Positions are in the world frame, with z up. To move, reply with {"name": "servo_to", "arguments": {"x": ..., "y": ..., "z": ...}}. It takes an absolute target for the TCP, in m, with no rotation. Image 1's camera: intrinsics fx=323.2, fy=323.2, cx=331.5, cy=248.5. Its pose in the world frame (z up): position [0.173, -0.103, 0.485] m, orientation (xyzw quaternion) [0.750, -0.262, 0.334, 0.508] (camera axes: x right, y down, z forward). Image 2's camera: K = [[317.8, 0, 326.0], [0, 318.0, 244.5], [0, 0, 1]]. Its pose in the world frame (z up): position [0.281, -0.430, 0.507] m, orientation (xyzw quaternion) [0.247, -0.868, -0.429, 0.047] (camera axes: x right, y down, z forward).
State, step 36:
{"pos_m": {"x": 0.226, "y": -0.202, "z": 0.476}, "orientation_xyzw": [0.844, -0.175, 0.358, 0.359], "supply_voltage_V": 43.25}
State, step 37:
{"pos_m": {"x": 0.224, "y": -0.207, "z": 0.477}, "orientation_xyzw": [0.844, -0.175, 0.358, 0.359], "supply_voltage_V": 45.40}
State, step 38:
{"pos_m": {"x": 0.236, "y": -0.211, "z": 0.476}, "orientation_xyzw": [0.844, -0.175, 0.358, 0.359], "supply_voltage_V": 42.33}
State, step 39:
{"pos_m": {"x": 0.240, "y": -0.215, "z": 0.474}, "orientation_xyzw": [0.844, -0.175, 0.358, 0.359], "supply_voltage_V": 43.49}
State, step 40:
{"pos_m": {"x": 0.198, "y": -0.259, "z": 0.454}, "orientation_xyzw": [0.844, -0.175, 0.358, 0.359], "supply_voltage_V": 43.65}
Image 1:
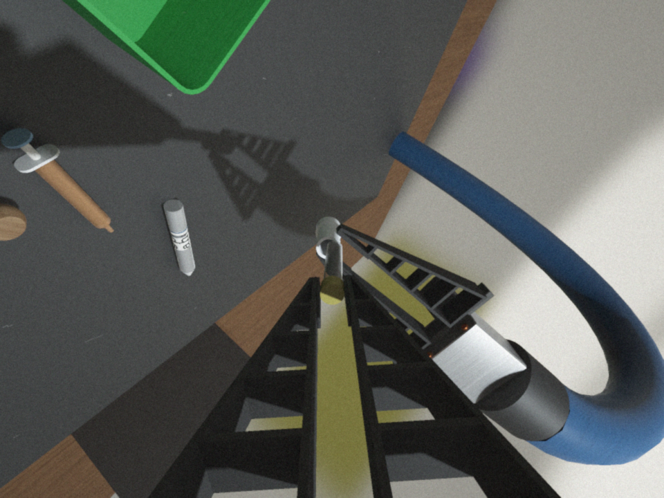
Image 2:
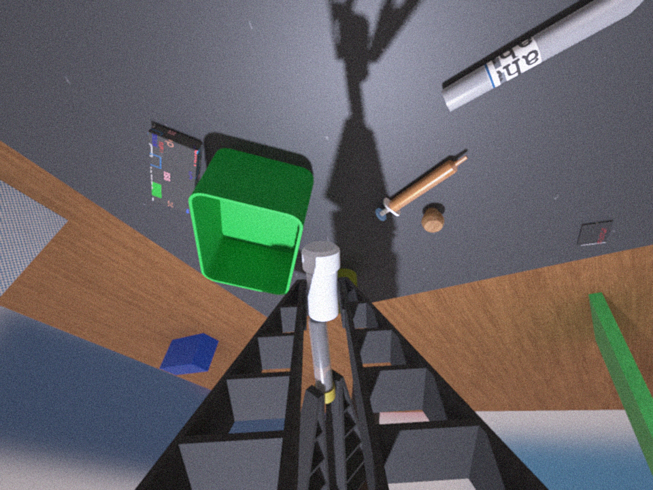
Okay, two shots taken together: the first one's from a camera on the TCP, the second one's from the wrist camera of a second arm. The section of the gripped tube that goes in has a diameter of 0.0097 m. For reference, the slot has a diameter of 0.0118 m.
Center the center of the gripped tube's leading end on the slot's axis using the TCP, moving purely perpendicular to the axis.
{"name": "servo_to", "arguments": {"x": 0.195, "y": -0.260, "z": 0.452}}
